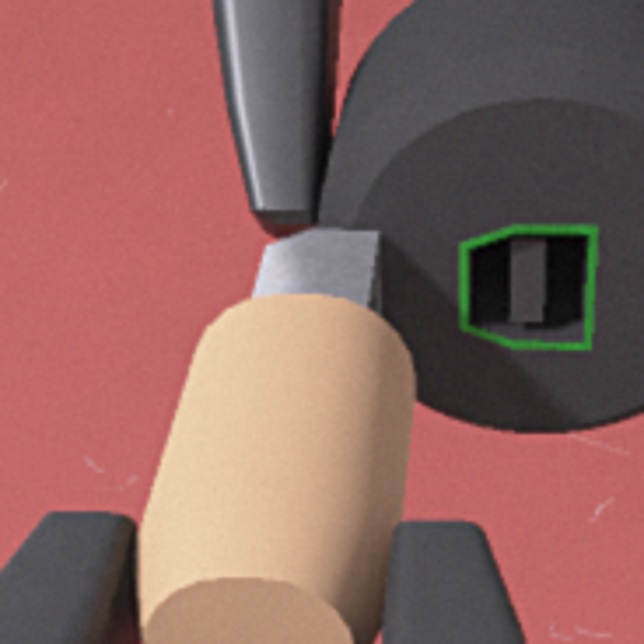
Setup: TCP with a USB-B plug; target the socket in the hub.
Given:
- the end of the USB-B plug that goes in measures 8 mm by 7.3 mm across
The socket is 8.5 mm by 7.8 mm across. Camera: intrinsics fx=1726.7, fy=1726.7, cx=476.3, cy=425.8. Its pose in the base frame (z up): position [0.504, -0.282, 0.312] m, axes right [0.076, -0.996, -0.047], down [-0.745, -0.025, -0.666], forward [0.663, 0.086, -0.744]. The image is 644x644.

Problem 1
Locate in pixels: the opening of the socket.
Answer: (527, 288)

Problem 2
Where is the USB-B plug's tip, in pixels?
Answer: (325, 283)

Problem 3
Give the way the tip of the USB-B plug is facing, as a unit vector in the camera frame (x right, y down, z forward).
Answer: [0.02, -0.54, 0.84]

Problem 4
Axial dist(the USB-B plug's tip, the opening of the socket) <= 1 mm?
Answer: yes

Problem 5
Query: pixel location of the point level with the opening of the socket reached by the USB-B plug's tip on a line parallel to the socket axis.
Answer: (325, 279)

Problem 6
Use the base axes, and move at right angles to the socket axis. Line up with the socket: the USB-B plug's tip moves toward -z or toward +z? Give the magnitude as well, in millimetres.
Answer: -z, 0.9 mm

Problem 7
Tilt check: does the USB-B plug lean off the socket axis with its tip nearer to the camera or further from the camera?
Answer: further

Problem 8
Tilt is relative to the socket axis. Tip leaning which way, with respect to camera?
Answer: Away from the camera.

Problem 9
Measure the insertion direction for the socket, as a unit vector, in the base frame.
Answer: [0.98, 0.05, -0.19]

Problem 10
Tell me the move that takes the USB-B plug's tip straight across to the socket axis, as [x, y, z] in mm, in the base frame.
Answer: [0.5, -13.2, -0.9]

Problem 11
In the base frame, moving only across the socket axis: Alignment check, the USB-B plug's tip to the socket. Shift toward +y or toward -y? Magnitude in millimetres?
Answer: -y, 13.2 mm

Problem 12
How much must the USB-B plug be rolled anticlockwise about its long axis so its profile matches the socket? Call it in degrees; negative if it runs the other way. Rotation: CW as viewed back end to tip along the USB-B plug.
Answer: 0

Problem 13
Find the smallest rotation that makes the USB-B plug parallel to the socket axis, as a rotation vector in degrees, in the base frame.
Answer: [0, -4, -1]

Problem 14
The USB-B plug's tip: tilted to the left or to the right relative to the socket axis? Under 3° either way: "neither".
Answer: neither

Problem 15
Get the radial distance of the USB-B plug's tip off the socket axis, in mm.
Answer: 13.2 mm
